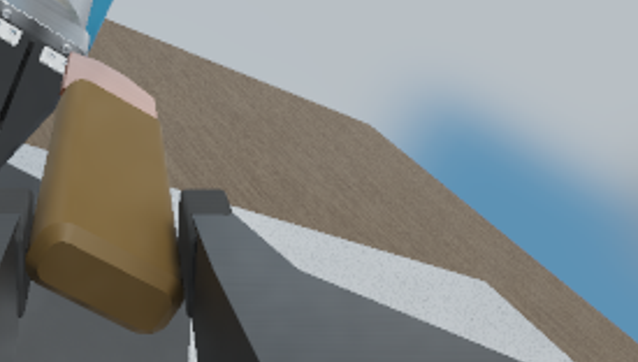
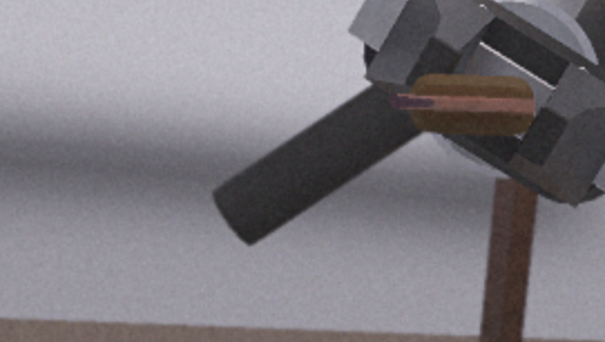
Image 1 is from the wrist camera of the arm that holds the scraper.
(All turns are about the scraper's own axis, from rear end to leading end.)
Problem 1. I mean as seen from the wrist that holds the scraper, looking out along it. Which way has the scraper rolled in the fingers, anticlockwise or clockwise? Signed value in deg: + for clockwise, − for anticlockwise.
30

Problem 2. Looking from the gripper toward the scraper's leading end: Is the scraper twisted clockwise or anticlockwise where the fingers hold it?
clockwise

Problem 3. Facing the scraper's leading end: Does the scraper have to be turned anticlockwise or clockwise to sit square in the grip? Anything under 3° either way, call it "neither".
clockwise

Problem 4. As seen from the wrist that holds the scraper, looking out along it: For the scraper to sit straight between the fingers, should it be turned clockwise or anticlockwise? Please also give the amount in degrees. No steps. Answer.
30° anticlockwise
